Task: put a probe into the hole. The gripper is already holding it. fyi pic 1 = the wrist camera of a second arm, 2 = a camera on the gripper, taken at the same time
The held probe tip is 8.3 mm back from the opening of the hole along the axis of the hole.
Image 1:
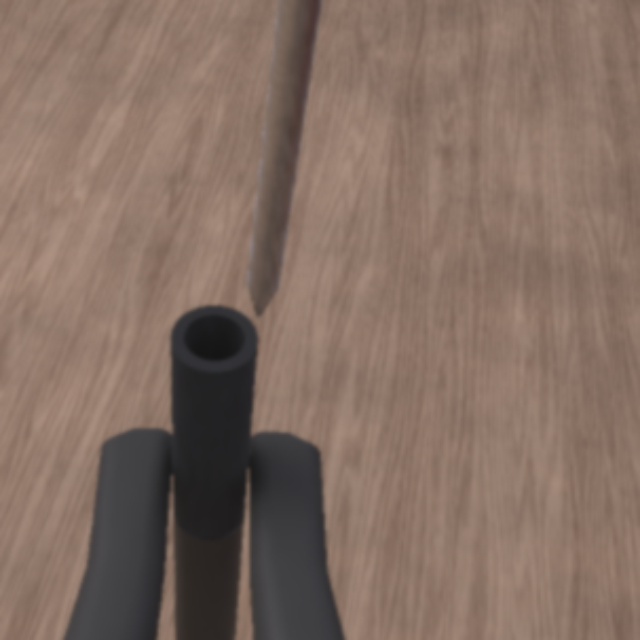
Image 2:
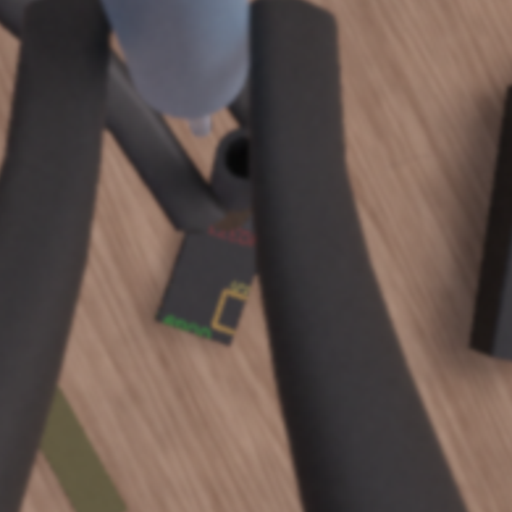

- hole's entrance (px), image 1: (214, 337)
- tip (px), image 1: (258, 315)
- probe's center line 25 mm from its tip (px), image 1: (292, 59)
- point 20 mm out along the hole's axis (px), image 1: (219, 160)
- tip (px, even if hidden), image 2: (201, 132)
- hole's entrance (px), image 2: (245, 157)
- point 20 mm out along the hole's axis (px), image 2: (254, 133)
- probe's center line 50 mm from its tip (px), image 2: (183, 35)
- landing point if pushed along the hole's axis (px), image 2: (200, 142)
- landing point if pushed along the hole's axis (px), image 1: (253, 381)

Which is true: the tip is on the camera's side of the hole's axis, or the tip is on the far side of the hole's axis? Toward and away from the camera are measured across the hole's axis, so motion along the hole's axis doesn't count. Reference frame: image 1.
camera's side

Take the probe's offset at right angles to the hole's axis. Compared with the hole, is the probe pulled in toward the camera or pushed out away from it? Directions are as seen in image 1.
Pulled in

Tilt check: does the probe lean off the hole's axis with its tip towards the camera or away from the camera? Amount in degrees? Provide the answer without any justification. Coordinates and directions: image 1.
away, 2.4°

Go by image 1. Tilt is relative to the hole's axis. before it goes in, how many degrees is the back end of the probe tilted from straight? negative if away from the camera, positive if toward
+2.4°

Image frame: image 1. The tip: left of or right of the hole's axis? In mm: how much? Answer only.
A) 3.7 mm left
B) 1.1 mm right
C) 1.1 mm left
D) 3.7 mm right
D

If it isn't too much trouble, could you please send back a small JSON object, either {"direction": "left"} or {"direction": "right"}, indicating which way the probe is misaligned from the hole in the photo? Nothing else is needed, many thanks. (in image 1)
{"direction": "right"}
